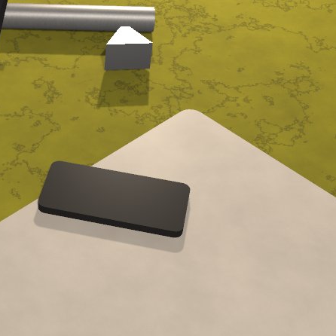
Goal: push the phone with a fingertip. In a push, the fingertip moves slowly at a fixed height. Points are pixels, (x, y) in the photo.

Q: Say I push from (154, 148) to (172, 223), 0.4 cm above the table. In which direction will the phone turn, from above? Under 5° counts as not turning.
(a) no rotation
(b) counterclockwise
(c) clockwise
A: c
